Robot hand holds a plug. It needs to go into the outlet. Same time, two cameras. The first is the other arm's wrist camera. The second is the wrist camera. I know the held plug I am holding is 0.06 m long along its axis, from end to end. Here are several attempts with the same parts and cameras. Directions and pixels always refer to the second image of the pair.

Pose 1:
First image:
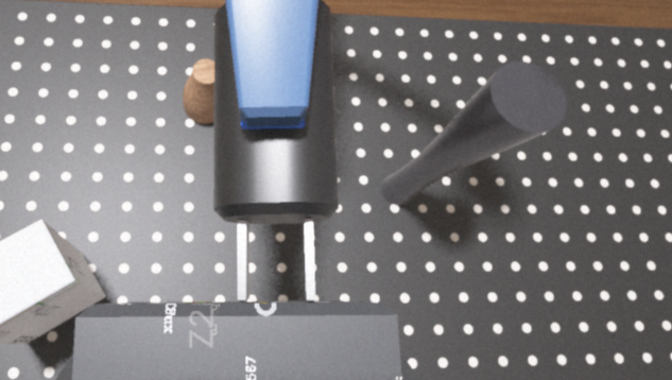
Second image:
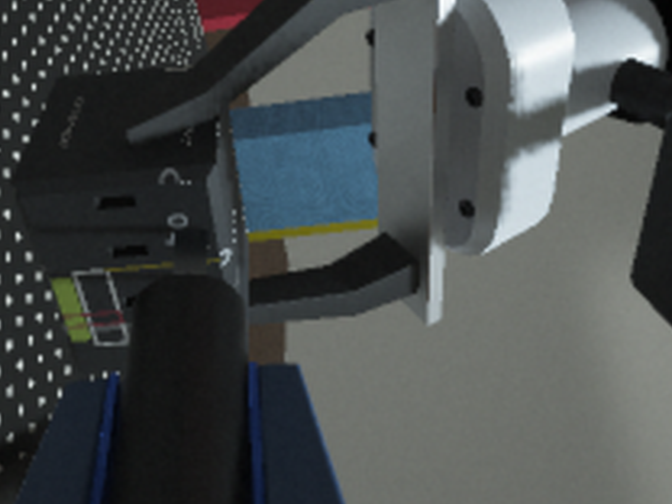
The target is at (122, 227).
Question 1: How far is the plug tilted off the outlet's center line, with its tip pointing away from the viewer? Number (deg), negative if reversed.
0.8

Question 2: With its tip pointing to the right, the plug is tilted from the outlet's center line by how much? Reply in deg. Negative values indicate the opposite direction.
-1.9

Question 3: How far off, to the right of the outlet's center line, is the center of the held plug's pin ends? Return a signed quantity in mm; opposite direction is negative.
14

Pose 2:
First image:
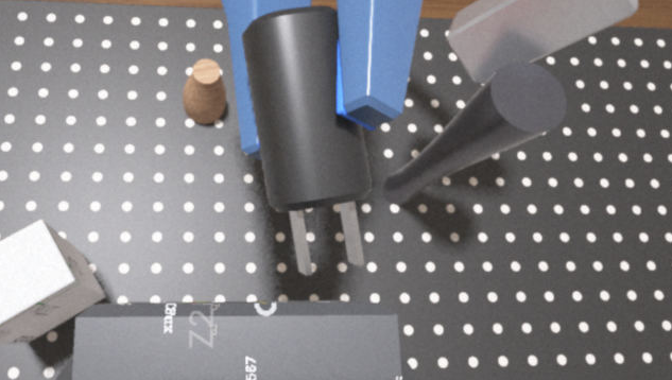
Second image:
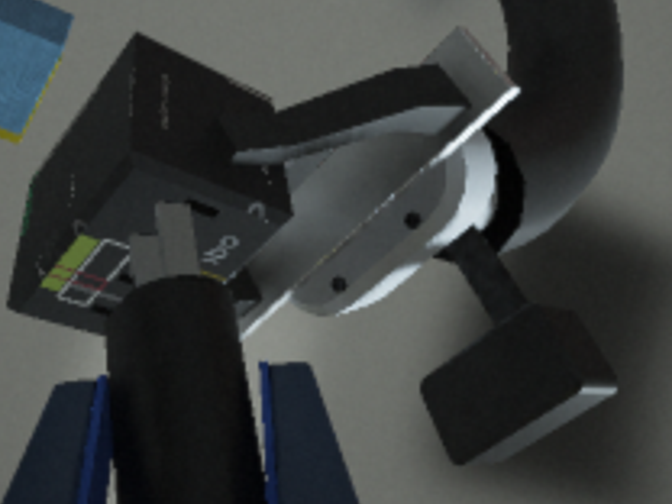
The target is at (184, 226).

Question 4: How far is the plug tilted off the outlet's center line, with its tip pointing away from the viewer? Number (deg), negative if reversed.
-14.4

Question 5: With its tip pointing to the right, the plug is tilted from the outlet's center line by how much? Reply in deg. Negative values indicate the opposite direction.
-6.1

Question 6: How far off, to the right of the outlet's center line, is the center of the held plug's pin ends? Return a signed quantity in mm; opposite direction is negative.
-5

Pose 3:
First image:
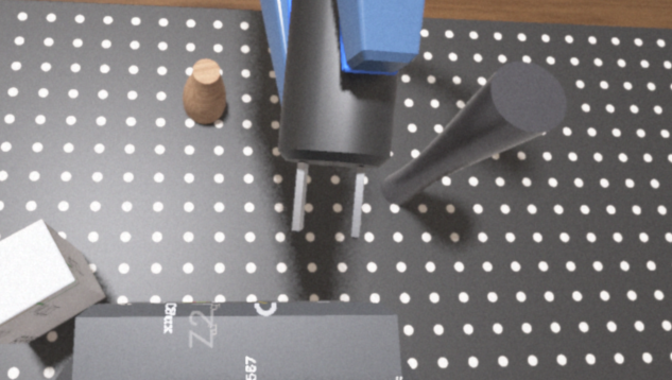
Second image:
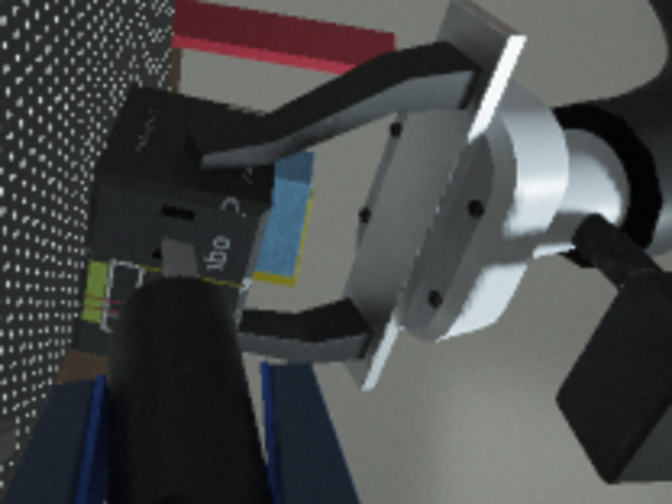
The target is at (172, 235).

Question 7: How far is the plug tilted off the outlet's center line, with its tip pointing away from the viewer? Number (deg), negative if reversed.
6.0

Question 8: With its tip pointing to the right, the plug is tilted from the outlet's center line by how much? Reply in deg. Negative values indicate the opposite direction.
-12.4

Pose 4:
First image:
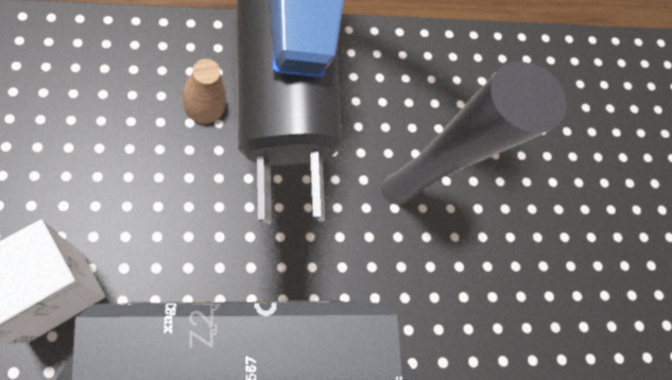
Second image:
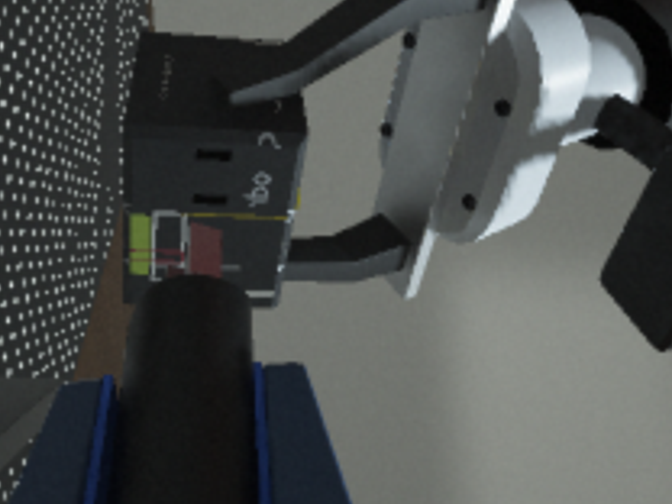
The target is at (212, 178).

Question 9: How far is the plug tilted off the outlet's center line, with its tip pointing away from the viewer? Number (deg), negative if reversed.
0.0

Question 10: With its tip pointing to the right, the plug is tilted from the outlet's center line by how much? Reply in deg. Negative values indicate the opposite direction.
0.0

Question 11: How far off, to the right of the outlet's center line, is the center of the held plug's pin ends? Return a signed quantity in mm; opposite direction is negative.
-4

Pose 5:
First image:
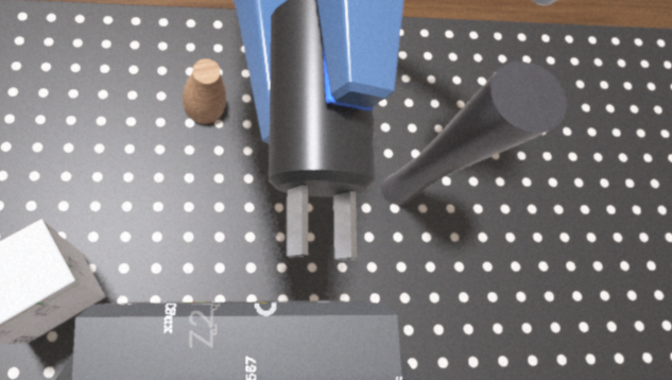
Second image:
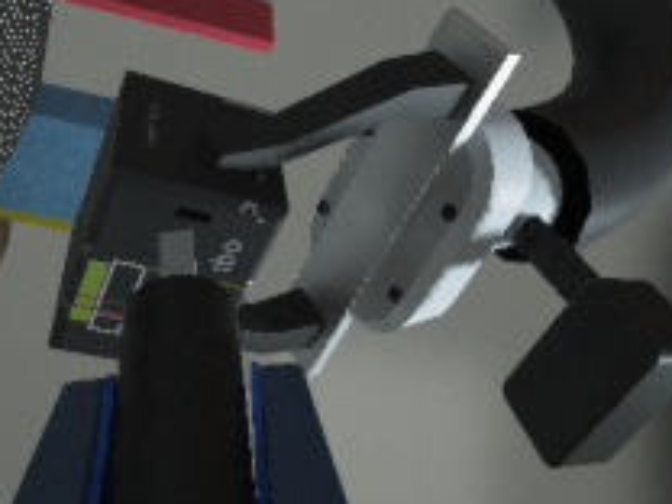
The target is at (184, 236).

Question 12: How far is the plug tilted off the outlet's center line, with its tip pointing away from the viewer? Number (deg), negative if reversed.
1.6

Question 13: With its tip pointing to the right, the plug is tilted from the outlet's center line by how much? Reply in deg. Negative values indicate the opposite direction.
-1.3

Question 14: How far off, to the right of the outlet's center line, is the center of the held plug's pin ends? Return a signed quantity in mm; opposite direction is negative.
-1

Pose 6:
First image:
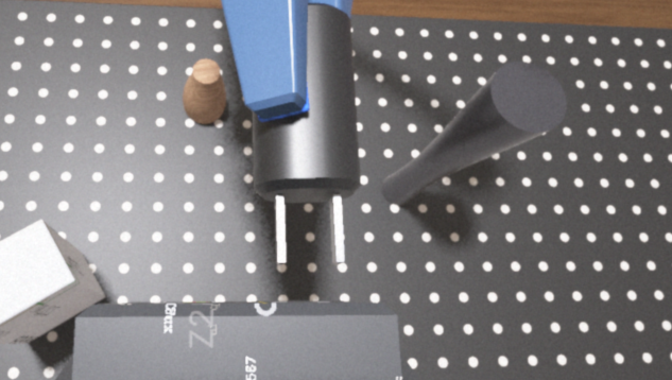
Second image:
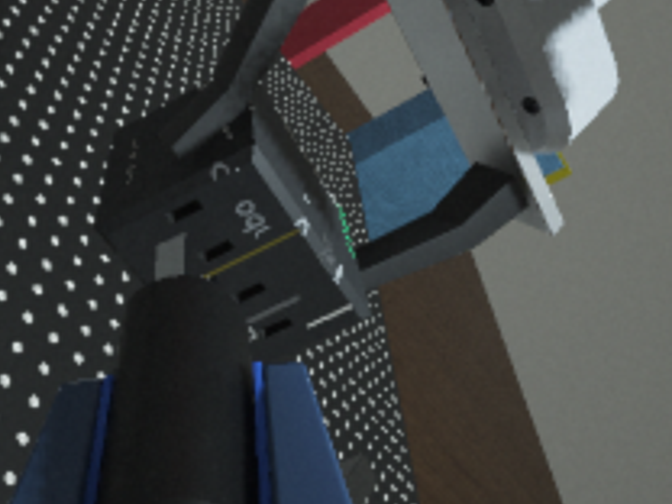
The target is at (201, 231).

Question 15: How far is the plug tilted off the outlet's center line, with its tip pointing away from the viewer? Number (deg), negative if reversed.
0.0

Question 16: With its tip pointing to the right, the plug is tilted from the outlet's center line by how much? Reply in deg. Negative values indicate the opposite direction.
0.0

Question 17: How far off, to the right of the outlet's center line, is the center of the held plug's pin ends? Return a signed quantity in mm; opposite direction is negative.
-2
